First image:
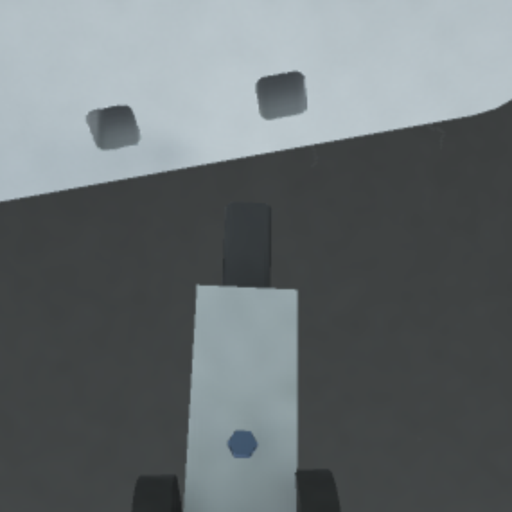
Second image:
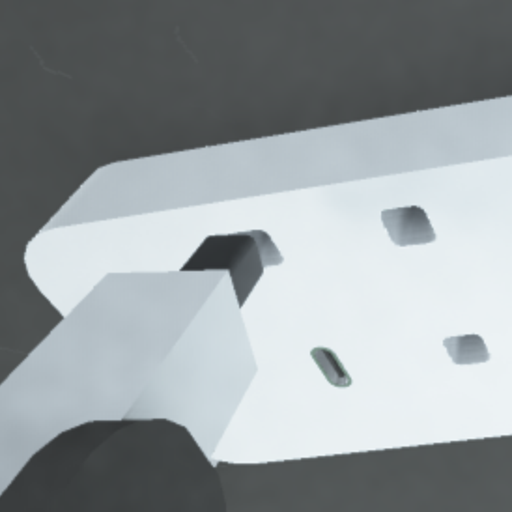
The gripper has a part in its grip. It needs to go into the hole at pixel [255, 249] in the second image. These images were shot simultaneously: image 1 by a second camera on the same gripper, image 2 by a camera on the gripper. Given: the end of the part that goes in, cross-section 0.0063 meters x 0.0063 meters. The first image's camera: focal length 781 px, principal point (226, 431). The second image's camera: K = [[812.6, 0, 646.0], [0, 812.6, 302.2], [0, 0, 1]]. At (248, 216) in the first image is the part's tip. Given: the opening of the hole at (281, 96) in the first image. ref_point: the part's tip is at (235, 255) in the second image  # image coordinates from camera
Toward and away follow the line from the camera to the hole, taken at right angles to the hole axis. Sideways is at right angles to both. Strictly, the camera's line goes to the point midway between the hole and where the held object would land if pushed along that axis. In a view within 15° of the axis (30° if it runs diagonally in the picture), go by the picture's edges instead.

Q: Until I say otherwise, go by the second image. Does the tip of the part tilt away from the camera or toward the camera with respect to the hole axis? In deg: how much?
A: Away, 11°

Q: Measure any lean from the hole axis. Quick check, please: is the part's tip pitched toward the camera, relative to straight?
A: No

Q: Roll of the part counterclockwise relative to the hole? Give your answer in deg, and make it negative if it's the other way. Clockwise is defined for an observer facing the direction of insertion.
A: -12

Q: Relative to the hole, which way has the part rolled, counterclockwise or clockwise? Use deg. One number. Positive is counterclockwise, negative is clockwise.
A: -12

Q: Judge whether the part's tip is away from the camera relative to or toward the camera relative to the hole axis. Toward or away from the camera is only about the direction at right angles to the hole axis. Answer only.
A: Toward

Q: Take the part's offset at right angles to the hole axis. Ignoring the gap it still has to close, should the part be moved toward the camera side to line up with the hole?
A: No
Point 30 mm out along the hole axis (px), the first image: (304, 258)
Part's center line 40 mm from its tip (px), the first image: (238, 495)
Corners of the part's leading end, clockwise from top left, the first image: (225, 200), (272, 202), (269, 231), (224, 228)
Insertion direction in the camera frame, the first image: [-0.05, -0.85, 0.53]
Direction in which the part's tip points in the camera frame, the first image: [0.04, -0.93, 0.37]
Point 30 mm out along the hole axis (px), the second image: (163, 408)
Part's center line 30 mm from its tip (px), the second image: (125, 407)
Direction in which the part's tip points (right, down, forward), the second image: [-0.08, -0.53, 0.84]
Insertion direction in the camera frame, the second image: [0.01, -0.67, 0.74]
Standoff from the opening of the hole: 12.8 mm
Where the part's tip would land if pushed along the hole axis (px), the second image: (270, 197)
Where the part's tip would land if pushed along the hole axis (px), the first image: (242, 154)
